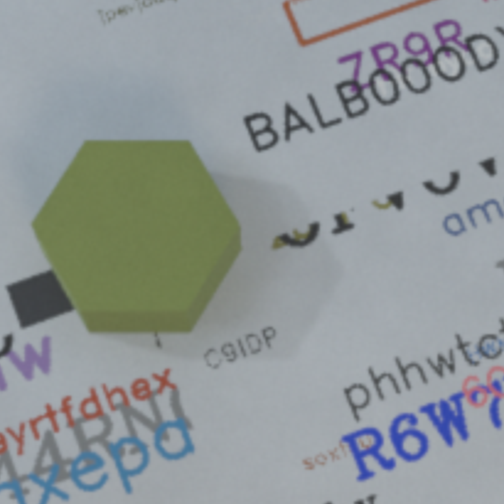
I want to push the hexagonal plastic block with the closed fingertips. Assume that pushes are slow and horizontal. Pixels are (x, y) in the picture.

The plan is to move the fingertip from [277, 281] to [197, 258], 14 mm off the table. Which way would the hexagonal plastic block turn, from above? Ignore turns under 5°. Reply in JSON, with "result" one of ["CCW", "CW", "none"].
{"result": "none"}
